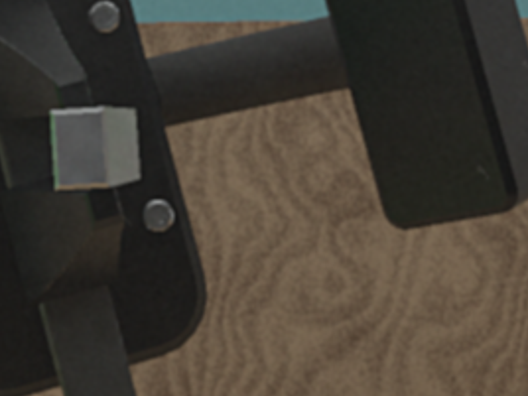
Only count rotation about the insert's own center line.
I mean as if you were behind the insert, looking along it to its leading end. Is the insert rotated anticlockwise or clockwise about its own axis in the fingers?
anticlockwise
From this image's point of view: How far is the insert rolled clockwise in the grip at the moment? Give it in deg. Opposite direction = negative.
11
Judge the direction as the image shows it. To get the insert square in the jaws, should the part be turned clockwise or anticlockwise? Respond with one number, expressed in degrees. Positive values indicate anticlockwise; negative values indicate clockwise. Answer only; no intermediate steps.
11
